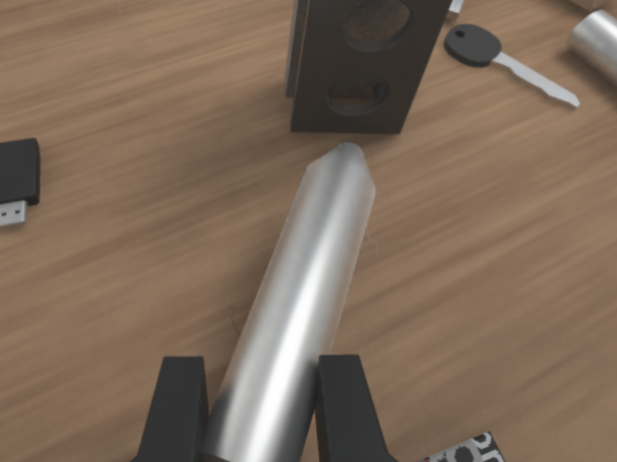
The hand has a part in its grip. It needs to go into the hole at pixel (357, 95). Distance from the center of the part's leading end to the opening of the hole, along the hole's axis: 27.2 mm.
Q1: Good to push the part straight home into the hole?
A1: No. Tilt the part's back end 21.1 degrees right and 6.1 degrees farther from the camera, pivoting on its tip. Shift the part 4 mm right and 11 mm farther from the camera. Then slide it straight in.
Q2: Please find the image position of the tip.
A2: x=350, y=150
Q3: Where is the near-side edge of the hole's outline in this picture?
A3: x=354, y=75
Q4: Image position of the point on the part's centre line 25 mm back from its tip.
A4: x=323, y=230
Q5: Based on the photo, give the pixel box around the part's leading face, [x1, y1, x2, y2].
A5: [339, 142, 362, 158]
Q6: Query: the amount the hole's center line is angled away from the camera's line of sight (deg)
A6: 50.0
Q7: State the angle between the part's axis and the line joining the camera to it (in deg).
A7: 52.8
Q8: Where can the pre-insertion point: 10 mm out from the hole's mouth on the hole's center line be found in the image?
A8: x=362, y=121
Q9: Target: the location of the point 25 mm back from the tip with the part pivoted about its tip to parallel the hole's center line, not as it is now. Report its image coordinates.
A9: x=364, y=237
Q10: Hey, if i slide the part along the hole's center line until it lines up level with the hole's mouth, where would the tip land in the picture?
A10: x=339, y=75
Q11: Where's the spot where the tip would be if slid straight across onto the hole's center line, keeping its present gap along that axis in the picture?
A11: x=370, y=170
